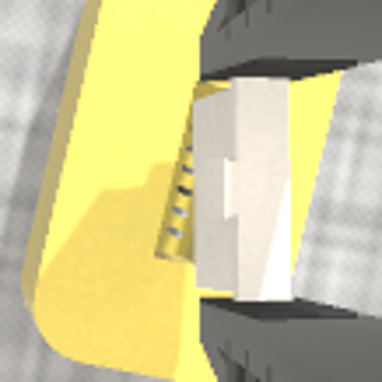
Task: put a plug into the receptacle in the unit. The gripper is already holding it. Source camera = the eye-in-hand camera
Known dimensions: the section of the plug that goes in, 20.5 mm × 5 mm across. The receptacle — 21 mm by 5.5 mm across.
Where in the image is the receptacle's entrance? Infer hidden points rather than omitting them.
(197, 174)

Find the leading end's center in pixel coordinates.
(215, 194)

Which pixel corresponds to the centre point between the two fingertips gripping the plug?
(242, 189)

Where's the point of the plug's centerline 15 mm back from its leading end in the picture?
(257, 189)

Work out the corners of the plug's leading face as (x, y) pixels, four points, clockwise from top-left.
(192, 101), (235, 102), (237, 287), (194, 287)

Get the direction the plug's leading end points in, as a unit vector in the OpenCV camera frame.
[-0.22, 0.04, 0.97]

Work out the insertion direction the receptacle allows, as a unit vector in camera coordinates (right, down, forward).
[-0.18, -0.11, 0.98]

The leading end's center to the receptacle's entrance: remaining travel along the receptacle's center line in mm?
Hard to tell when looking along the axis: about 3 to 20 mm. A side view would help.

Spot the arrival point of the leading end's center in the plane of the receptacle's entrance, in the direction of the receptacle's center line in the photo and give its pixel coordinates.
(199, 186)

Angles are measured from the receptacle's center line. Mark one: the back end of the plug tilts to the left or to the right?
right

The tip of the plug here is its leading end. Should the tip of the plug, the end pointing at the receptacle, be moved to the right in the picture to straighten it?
Yes

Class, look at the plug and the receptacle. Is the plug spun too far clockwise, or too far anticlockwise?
anticlockwise

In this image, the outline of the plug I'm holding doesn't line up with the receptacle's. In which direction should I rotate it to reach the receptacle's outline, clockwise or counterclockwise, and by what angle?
Clockwise, 12°.

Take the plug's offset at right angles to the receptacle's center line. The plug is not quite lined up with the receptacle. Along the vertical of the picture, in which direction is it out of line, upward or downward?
Downward

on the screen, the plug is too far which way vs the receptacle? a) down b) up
a

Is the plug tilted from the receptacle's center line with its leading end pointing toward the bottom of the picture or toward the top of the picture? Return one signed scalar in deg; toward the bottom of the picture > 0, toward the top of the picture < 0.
8

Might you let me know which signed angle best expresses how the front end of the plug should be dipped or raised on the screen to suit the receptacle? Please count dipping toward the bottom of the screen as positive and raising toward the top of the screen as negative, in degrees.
-8°
